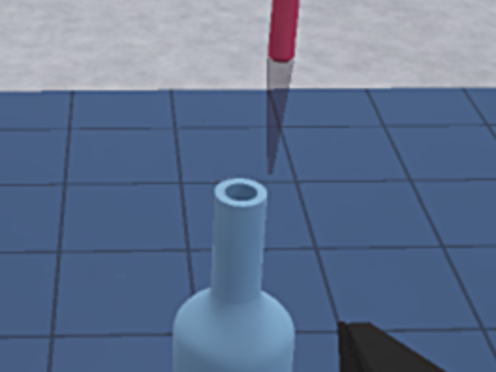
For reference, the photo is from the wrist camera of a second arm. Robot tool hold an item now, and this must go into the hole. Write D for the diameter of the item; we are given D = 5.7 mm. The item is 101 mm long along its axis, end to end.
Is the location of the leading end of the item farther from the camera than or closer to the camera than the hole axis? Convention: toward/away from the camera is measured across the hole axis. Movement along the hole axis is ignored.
closer
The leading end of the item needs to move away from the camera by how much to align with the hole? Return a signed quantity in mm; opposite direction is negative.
4.7
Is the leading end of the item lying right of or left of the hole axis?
right
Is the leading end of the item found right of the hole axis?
yes
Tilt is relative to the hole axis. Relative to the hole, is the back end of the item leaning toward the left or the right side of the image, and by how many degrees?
Toward the right side, 2 degrees
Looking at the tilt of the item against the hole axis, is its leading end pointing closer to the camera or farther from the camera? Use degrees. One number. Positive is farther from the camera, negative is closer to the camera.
-8
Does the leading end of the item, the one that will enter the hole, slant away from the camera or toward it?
toward
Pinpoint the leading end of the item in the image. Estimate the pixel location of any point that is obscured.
[269, 174]
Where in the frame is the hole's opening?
[240, 192]
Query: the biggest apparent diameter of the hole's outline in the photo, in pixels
34
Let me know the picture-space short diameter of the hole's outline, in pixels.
18
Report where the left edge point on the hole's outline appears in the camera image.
[224, 191]
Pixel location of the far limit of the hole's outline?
[241, 183]
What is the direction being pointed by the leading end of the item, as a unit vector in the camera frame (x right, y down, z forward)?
[-0.05, 0.95, 0.31]
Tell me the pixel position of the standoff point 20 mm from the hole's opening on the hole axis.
[244, 114]
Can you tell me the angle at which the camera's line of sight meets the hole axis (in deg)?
58
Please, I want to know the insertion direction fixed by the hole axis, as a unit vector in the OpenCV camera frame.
[-0.01, 0.90, 0.44]
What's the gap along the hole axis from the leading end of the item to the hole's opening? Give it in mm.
8.0 mm
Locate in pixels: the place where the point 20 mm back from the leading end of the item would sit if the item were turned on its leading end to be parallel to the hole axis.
[275, 93]
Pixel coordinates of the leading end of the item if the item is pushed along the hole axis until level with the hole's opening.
[267, 204]
